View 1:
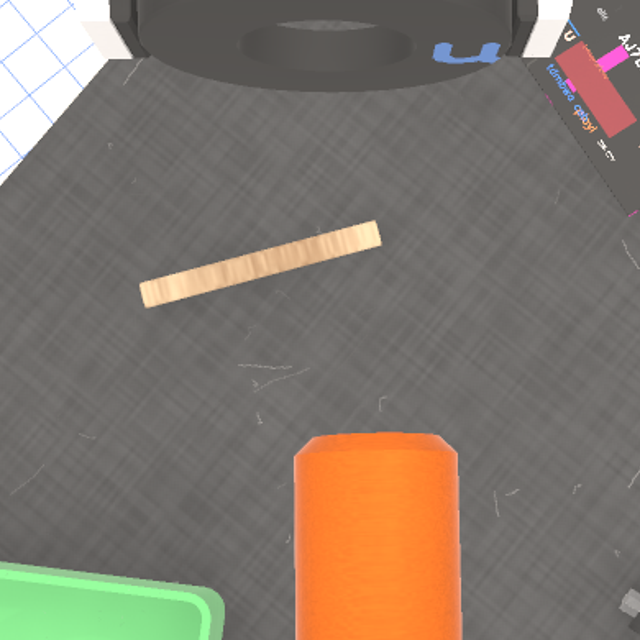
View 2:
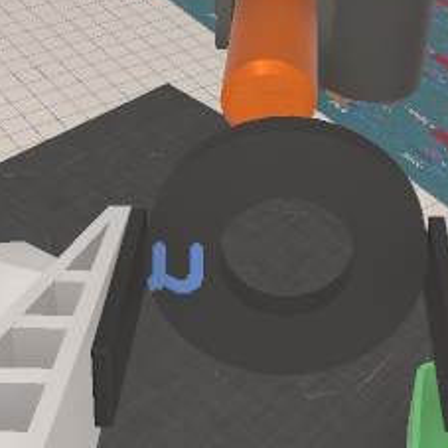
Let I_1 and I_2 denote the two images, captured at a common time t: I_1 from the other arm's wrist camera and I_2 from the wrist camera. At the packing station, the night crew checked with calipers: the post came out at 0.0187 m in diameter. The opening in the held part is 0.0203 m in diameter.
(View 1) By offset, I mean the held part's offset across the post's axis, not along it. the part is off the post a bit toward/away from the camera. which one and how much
toward, 5.1 mm

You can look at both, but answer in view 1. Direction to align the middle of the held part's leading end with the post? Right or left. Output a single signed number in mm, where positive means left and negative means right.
-4.9

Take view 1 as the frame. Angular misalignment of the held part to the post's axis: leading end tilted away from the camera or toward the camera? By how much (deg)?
away, 7°

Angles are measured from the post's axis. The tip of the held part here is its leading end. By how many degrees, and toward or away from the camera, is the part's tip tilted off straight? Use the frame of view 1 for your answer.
7 degrees, away from the camera.
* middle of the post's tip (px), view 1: (375, 437)
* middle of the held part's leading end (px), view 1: (327, 47)
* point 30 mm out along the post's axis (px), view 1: (371, 181)
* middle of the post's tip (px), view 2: (267, 106)
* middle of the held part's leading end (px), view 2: (287, 239)
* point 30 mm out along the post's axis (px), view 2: (260, 206)
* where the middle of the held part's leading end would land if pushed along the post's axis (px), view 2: (293, 85)
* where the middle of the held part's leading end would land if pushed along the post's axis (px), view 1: (332, 435)

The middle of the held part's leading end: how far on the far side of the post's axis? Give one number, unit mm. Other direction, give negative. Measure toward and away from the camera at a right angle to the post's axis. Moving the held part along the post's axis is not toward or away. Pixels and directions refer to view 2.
-5.2

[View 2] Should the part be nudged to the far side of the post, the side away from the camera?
Yes
